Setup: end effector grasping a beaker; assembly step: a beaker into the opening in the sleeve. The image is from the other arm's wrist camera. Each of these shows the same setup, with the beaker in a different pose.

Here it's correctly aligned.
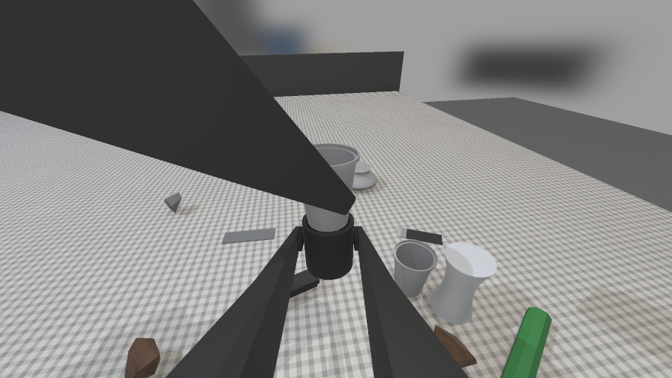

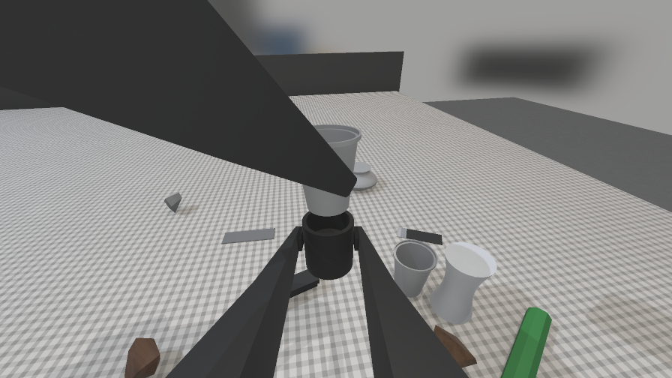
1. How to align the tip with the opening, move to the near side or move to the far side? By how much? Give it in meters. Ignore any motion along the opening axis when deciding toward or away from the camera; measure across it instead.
0.0008 m to the far side

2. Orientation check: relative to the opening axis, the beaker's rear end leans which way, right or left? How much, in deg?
0°

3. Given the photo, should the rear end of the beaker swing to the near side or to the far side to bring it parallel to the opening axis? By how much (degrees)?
0°
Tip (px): (328, 204)
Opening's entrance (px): (327, 219)
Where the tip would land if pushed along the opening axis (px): (328, 220)
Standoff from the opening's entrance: 0.0107 m

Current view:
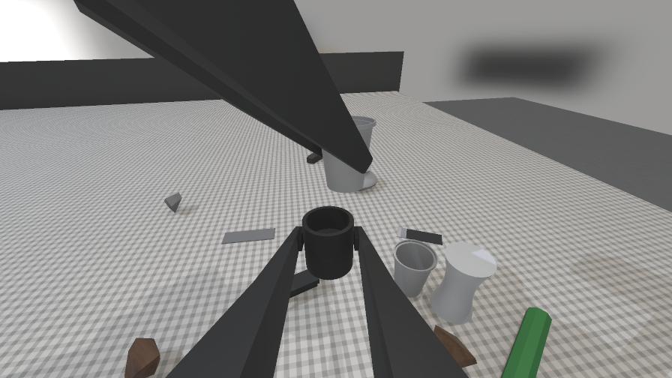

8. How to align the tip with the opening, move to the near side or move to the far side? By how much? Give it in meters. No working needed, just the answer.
0.0232 m to the near side

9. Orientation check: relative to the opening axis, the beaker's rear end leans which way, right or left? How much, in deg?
0°

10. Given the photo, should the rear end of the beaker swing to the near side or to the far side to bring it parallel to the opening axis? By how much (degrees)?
2° to the near side
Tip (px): (345, 184)
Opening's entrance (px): (327, 219)
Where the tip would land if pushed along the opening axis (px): (345, 199)
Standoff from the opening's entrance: 0.0107 m

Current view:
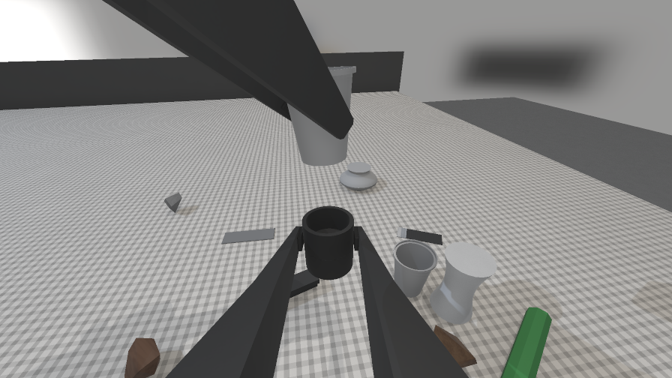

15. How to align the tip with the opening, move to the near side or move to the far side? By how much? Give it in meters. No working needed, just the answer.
0.0024 m to the near side

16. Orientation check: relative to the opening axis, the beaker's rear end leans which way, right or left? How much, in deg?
3° left

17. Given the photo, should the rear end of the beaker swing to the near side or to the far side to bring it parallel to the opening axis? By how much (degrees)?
0°
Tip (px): (324, 157)
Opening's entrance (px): (327, 219)
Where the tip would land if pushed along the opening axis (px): (326, 217)
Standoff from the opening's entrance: 0.0372 m

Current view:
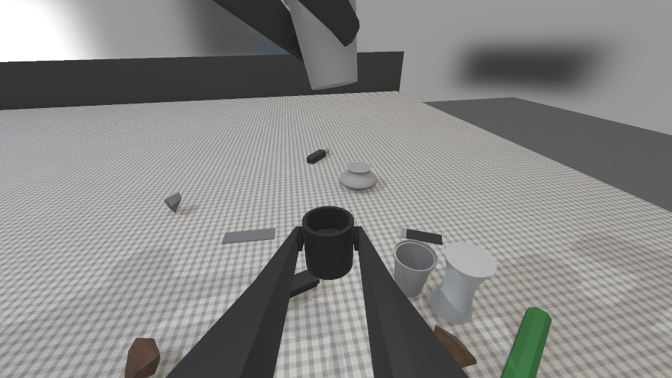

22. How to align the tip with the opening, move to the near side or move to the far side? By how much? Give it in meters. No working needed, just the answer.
0.0183 m to the near side

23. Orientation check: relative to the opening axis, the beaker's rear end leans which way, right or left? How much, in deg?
8° left

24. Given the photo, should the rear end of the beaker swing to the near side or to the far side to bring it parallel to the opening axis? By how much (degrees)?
9° to the near side
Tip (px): (334, 85)
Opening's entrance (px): (327, 219)
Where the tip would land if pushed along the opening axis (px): (336, 203)
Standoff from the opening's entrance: 0.0690 m
